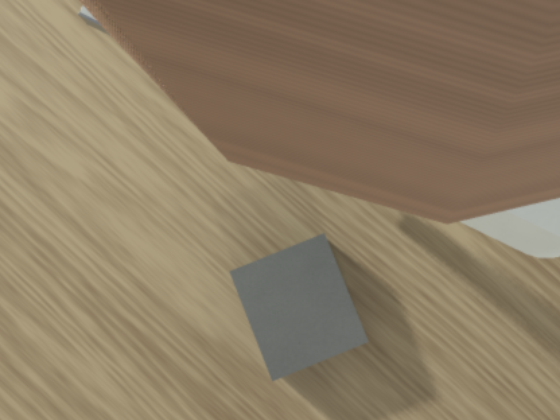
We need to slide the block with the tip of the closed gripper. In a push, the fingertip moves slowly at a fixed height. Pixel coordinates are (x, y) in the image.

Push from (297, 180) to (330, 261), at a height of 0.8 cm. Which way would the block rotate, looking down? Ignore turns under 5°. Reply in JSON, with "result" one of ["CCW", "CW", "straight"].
{"result": "CW"}
